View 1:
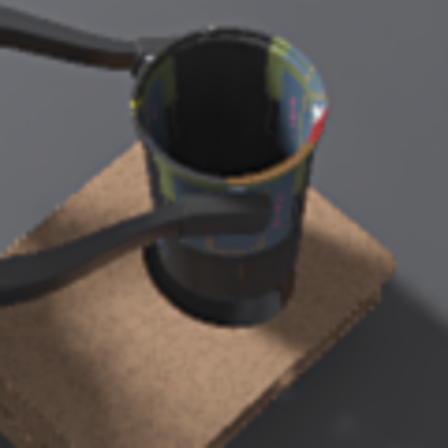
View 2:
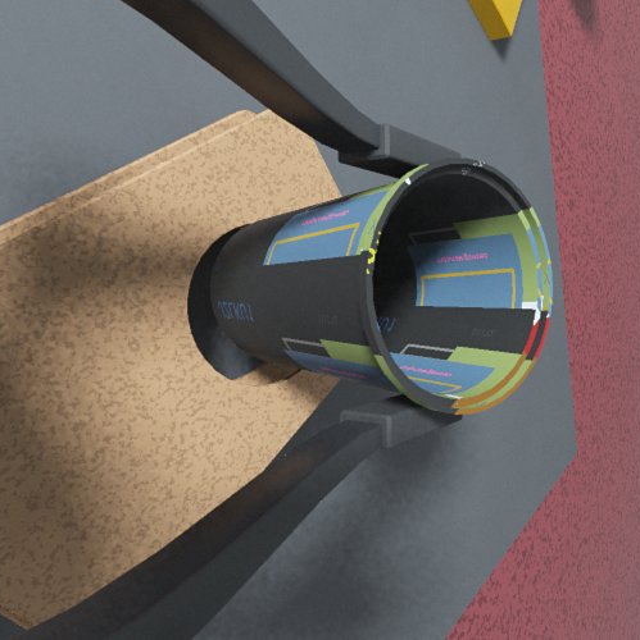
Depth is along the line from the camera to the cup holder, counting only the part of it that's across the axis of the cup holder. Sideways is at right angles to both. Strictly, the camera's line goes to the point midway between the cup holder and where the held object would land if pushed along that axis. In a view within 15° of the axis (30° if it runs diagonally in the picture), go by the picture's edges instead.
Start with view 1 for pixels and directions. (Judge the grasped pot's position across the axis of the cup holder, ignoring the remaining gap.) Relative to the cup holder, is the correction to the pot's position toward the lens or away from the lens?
Toward the lens
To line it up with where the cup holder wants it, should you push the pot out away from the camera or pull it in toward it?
Pull in
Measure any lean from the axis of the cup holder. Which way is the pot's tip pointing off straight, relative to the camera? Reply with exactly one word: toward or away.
away
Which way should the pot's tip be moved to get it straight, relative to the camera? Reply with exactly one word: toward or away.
toward
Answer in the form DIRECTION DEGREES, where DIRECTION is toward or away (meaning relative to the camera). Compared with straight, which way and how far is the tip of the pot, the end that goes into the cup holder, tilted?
away 7
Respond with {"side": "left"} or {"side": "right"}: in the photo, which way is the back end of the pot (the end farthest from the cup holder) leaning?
{"side": "left"}
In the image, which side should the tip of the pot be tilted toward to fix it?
Left
